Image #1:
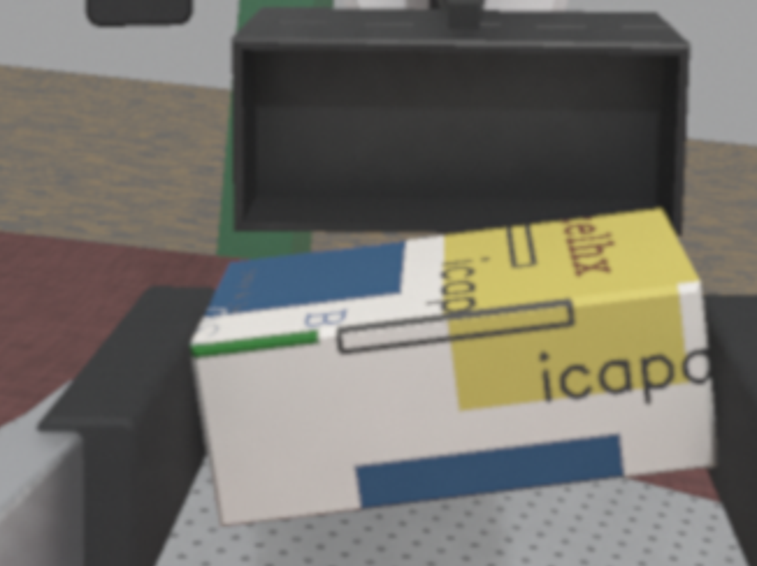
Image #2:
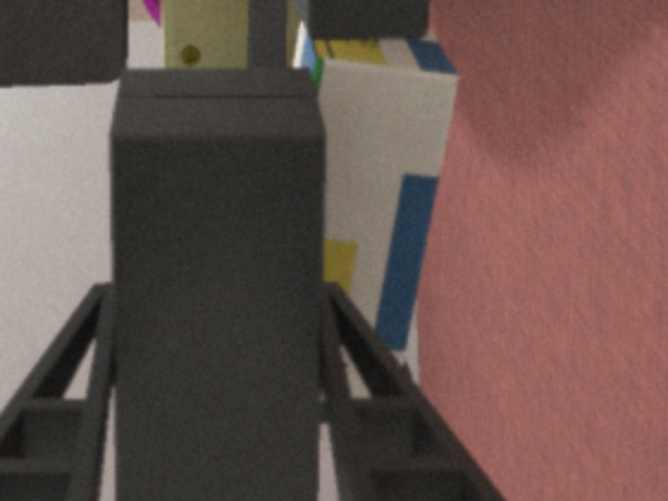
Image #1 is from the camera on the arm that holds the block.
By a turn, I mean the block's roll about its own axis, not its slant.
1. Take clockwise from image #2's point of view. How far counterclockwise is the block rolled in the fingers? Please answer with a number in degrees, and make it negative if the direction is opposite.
-7.9
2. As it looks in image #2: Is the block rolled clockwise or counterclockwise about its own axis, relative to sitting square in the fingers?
clockwise
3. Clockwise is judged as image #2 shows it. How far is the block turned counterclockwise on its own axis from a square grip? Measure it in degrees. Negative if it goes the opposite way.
-7.9
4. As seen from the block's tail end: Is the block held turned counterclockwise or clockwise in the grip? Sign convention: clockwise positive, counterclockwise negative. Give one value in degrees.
-7.9
